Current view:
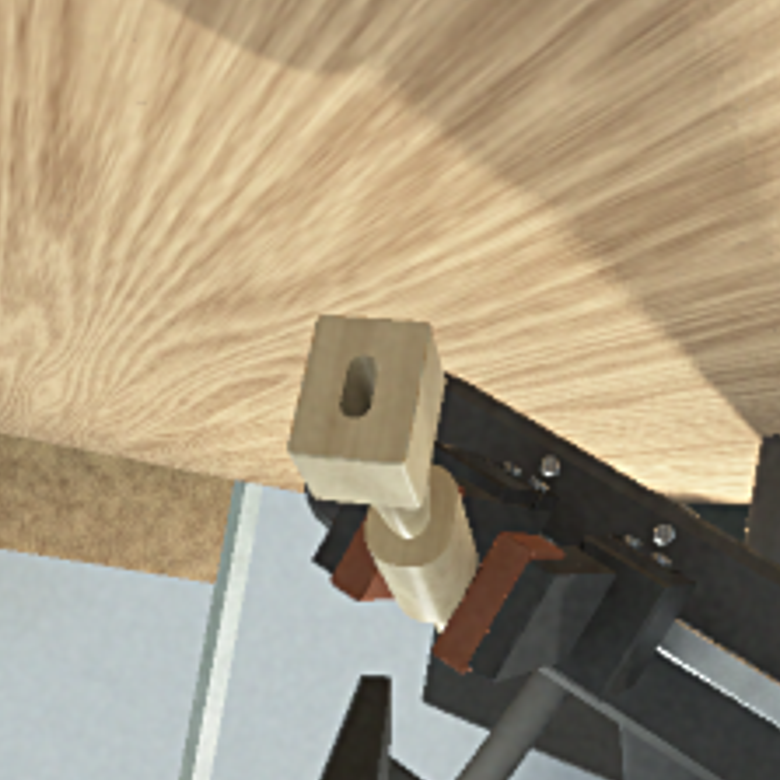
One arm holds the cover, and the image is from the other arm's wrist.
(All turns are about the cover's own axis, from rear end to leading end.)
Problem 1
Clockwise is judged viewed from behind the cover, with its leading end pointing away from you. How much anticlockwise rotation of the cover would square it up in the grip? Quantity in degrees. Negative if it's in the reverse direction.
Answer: 27

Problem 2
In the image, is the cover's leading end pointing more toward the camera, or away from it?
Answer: toward

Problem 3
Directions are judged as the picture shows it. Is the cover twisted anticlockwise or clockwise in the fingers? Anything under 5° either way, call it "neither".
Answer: anticlockwise

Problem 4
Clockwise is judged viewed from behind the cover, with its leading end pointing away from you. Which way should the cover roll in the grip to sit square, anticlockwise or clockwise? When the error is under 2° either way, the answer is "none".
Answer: anticlockwise
